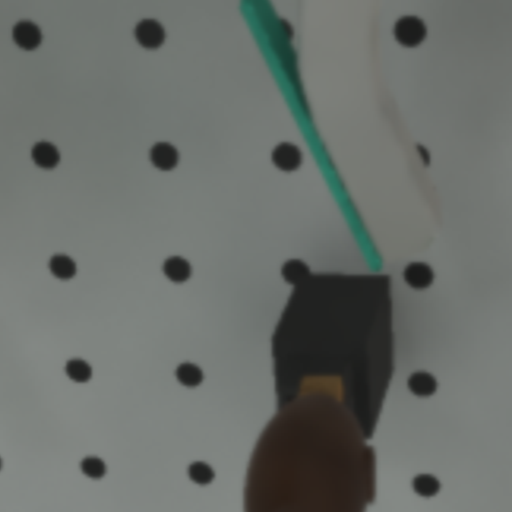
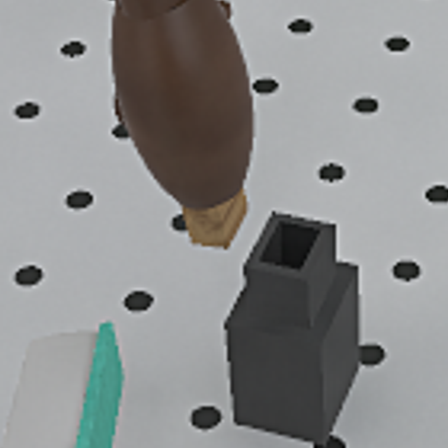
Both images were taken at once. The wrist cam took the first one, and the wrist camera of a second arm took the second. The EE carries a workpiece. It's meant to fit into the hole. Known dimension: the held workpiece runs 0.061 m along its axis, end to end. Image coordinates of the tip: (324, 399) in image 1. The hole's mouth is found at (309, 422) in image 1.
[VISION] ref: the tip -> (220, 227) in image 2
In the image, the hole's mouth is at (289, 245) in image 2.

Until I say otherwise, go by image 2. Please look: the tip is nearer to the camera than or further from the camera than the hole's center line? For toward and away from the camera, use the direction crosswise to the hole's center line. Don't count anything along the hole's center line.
Nearer

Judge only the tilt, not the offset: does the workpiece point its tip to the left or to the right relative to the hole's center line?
Right

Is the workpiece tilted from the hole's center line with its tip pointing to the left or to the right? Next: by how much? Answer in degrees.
7° right

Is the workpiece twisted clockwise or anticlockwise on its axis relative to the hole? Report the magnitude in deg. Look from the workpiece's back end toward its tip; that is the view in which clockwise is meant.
0°

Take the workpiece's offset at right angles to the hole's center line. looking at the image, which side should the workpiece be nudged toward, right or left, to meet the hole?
right

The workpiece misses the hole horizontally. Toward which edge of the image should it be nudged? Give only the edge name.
right
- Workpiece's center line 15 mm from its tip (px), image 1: (311, 466)
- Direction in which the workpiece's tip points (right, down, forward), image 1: [0.14, -0.50, 0.86]
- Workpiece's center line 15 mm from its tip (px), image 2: (192, 118)
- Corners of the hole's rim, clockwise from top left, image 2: (279, 220), (321, 229), (300, 270), (257, 261)
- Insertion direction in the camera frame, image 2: [0.02, 0.74, 0.68]
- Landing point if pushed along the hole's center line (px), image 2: (226, 291)
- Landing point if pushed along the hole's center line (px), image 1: (339, 357)

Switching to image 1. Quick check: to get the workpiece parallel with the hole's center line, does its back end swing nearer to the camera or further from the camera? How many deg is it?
5° further

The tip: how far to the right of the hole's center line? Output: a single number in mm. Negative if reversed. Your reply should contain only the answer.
1

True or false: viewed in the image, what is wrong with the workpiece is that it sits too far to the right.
True

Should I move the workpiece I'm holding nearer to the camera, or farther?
I should move it farther.
